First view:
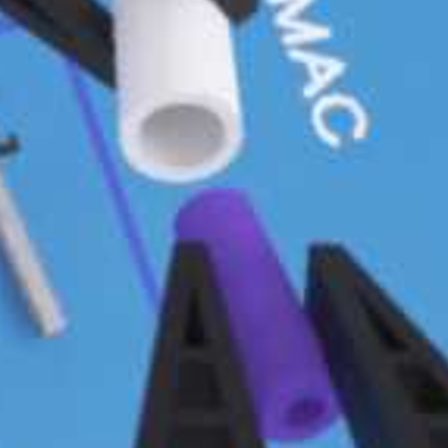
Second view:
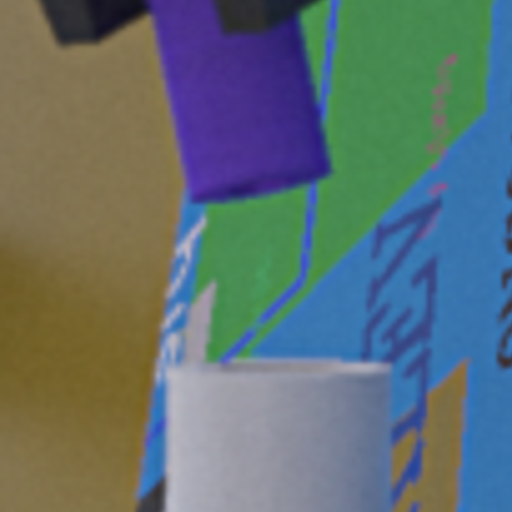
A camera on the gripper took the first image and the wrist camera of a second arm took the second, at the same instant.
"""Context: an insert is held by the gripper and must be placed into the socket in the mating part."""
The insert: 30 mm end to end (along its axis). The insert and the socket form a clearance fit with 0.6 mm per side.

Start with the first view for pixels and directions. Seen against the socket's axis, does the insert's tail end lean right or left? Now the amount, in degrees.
14° right
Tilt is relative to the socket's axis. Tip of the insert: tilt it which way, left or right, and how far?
14° to the right
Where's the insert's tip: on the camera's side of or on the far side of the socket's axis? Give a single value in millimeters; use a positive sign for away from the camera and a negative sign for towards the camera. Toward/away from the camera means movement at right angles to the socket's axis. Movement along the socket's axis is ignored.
2.3
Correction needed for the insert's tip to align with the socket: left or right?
Left
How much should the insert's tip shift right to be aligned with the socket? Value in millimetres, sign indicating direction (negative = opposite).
-2.7
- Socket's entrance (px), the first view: (181, 136)
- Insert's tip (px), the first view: (212, 218)
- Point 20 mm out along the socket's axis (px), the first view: (192, 257)
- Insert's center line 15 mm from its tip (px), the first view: (256, 311)
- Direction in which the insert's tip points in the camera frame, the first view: [-0.25, -0.63, 0.74]
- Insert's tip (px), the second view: (261, 186)
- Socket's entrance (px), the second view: (279, 367)
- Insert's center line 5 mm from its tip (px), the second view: (246, 114)
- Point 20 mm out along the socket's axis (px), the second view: (278, 61)
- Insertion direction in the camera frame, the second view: [0.01, 1.00, 0.07]
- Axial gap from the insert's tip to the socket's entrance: 11.8 mm
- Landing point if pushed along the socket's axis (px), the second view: (261, 364)
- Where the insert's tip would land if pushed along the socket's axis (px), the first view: (204, 148)
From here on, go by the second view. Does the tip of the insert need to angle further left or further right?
Further left
